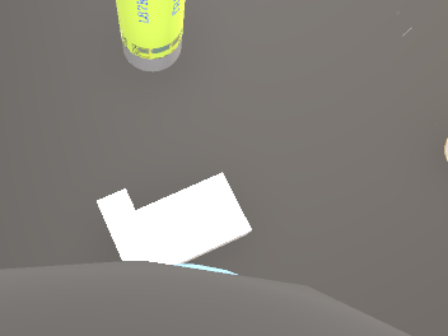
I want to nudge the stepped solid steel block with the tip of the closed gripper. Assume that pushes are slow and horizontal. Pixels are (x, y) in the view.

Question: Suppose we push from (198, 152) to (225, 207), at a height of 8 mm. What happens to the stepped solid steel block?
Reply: It slides, and turns clockwise by about 30° (seen from above).
